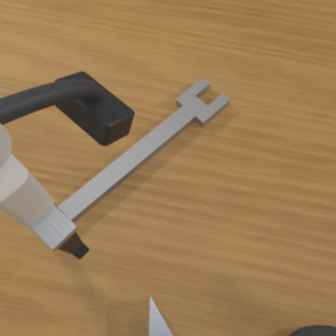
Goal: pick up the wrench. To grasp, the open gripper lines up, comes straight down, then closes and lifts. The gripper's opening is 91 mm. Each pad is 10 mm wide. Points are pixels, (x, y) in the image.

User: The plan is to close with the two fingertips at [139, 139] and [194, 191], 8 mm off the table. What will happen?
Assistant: It's held firmly, and lifts cleanly.
